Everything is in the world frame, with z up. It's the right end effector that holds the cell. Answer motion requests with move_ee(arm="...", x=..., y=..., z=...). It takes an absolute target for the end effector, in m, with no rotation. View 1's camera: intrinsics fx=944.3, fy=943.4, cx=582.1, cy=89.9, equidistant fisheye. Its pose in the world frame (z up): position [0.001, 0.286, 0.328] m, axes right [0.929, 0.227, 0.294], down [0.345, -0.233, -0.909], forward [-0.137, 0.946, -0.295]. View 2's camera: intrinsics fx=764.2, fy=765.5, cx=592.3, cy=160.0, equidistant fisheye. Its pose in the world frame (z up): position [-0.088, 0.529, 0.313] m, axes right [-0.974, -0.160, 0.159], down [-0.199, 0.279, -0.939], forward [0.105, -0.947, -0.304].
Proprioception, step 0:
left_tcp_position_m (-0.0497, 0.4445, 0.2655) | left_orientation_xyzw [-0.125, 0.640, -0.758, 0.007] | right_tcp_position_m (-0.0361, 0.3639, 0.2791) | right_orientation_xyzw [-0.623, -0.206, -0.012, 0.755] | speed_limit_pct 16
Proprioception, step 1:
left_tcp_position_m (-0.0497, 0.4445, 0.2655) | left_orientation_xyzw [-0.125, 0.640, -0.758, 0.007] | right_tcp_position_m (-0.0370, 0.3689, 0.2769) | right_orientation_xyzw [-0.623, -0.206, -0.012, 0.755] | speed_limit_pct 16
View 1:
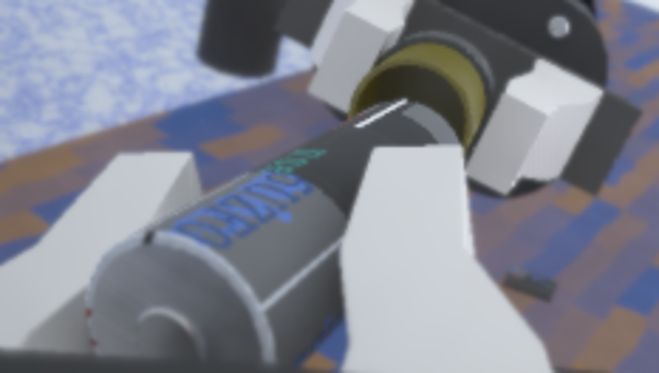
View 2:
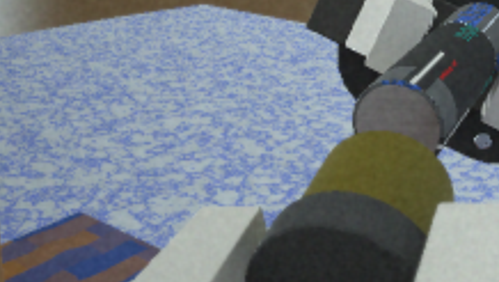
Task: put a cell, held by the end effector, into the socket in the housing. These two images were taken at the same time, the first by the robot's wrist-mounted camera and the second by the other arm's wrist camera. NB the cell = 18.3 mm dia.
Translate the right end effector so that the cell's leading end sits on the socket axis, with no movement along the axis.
move_ee(arm="right", x=-0.0404, y=0.3683, z=0.2773)
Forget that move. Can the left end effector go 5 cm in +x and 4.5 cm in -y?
move_ee(arm="left", x=0.0003, y=0.3995, z=0.2655)
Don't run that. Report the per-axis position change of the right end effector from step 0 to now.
(-0.0009, 0.0050, -0.0022)
